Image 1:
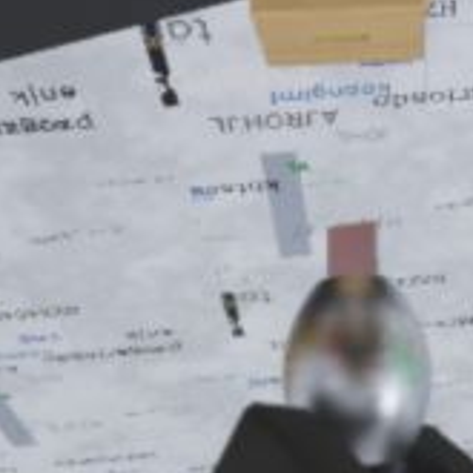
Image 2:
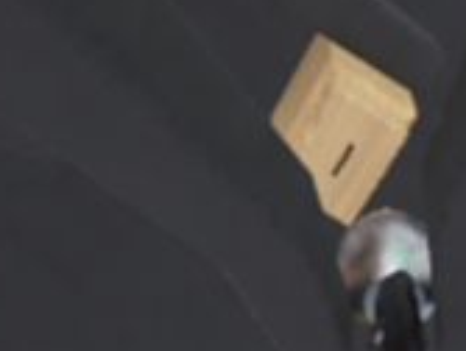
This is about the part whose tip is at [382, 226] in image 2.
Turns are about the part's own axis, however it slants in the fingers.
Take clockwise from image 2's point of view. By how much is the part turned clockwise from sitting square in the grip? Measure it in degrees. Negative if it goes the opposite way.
20.0
